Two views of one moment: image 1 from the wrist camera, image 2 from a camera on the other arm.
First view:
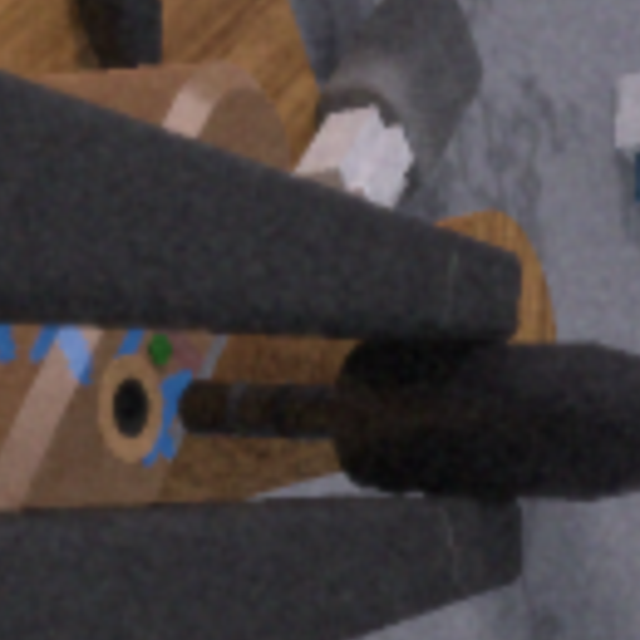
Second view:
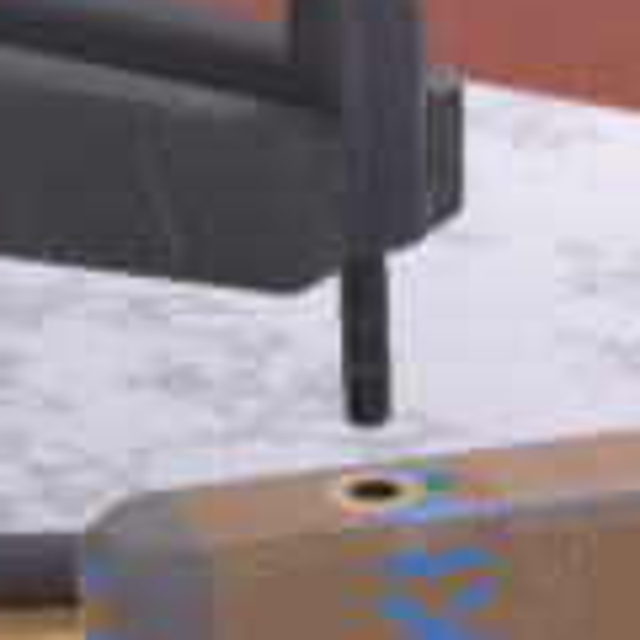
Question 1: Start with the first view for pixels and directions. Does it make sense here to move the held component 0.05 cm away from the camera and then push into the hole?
Yes. It's already straight, so go ahead.
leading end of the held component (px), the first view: [188, 407]
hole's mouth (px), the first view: [130, 407]
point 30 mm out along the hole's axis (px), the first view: [534, 406]
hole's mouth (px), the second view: [375, 491]
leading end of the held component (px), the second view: [368, 423]
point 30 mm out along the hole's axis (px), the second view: [372, 76]
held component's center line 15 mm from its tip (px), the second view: [361, 220]
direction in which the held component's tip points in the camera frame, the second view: [0.07, 0.85, 0.52]
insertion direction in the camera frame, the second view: [0.05, 0.86, 0.50]
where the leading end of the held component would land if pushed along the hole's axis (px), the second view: [369, 489]
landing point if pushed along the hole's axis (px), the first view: [125, 407]
